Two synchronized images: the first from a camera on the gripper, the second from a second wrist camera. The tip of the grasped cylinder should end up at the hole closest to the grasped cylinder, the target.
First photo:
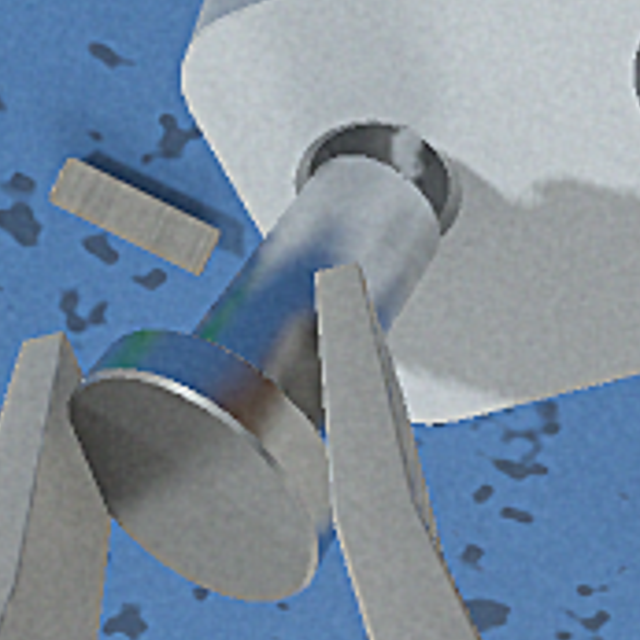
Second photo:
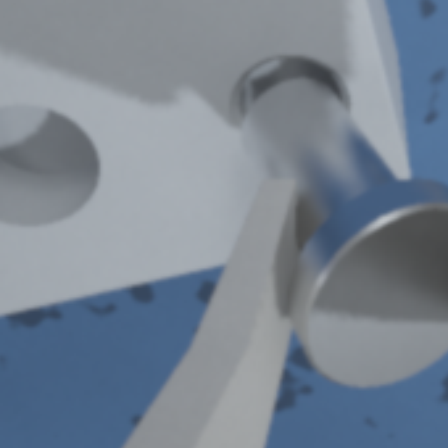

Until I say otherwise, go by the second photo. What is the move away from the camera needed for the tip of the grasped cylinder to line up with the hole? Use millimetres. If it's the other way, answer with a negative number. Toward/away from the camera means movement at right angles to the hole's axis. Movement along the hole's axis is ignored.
0
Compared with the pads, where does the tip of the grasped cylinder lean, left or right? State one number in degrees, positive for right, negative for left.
-30
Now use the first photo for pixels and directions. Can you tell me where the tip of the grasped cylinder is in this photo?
(375, 211)
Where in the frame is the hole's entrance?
(377, 190)
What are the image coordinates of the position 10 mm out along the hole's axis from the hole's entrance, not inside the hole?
(373, 246)
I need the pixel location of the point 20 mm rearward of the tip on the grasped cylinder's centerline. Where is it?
(292, 332)
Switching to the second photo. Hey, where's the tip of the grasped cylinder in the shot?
(289, 122)
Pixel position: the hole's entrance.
(290, 107)
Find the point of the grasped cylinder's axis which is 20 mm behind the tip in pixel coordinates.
(339, 198)
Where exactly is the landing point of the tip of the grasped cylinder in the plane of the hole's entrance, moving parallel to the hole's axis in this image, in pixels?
(290, 107)
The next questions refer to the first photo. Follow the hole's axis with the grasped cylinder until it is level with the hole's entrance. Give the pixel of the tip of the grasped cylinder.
(377, 190)
